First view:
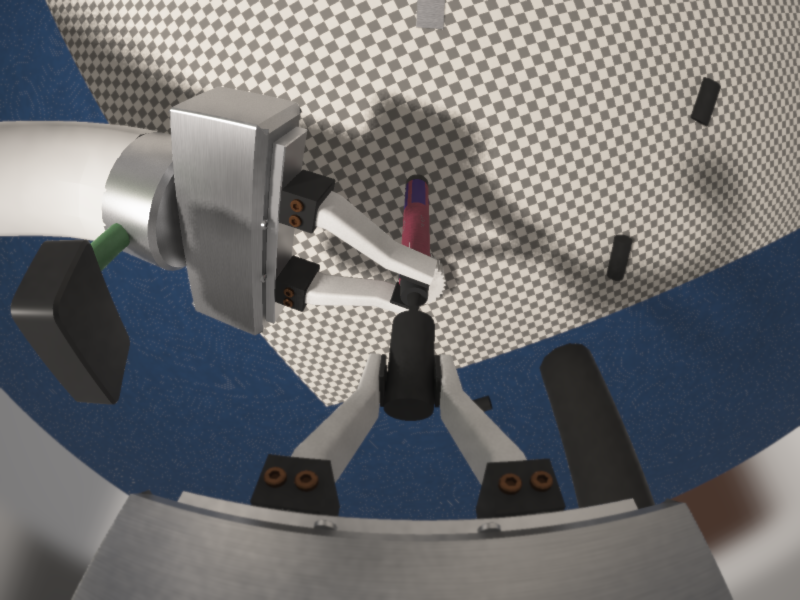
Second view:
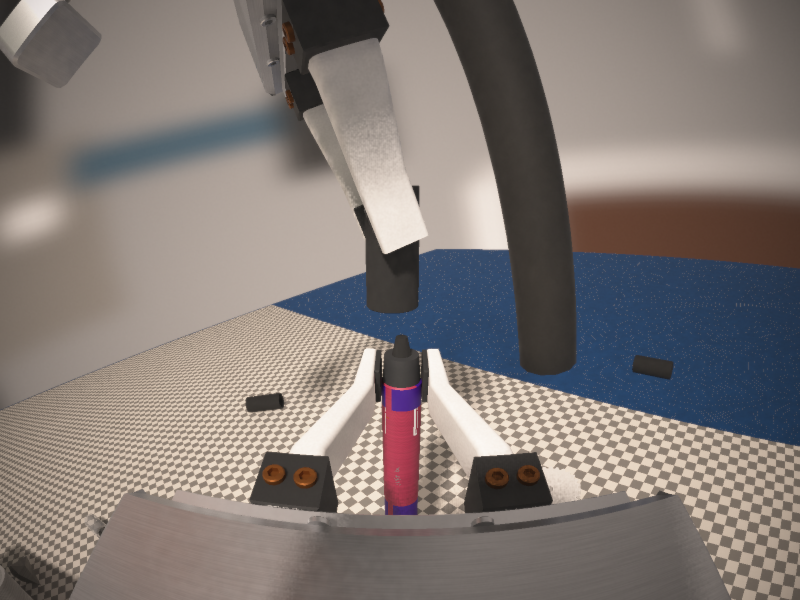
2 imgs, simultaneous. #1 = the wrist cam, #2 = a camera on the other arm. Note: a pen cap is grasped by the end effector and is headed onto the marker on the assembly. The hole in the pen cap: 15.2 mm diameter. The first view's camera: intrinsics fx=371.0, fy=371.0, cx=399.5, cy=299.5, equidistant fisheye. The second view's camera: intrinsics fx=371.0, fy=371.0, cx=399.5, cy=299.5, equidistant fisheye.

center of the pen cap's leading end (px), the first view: (413, 323)
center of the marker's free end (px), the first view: (414, 308)
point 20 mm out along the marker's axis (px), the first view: (413, 343)
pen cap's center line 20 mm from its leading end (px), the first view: (411, 362)
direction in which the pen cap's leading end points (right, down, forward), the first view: [0.07, -0.72, 0.69]
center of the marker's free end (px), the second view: (401, 336)
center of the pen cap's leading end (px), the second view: (392, 305)
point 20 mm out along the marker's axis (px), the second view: (401, 282)
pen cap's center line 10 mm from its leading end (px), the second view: (392, 277)
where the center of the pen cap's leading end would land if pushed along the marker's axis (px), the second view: (392, 337)
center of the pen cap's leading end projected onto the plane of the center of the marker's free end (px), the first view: (414, 303)
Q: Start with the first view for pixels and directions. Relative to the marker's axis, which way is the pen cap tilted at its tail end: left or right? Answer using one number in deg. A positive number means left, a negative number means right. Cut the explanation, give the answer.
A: +1
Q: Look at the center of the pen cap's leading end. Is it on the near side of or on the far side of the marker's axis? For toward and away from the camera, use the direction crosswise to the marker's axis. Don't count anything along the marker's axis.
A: near side
